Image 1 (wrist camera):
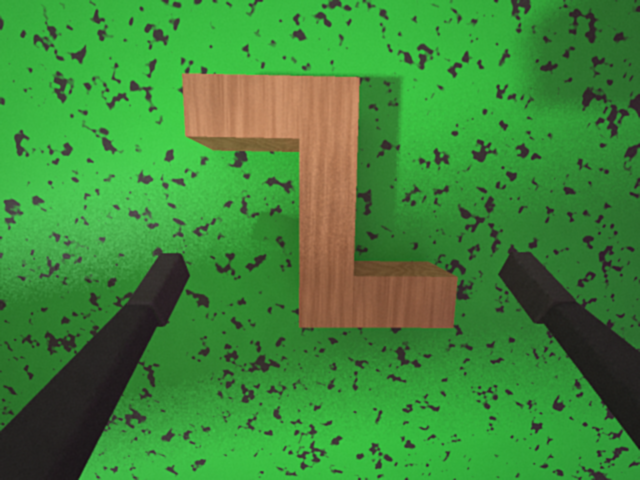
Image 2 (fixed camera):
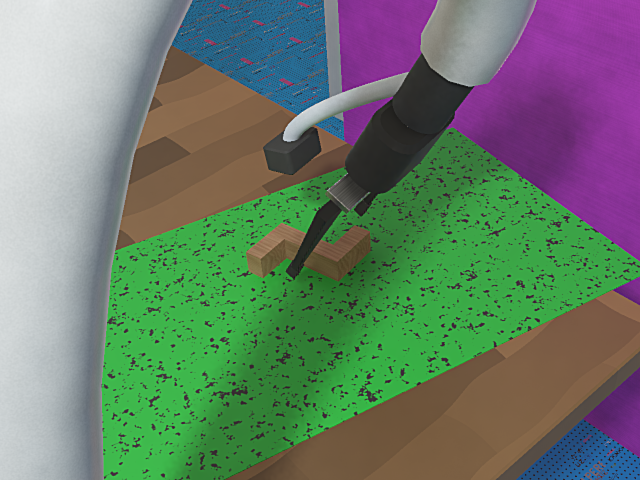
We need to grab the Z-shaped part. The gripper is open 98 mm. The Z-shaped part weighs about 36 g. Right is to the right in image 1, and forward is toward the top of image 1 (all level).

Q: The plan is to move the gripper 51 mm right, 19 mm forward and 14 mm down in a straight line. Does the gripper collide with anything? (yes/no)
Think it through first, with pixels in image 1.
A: Path of the gripper's tip: (346, 263) to (487, 201)
Height above the table: 27 mm to 13 mm
After 39 mm, a finger hits the Z-shaped part at (300, 246).
Answer: yes
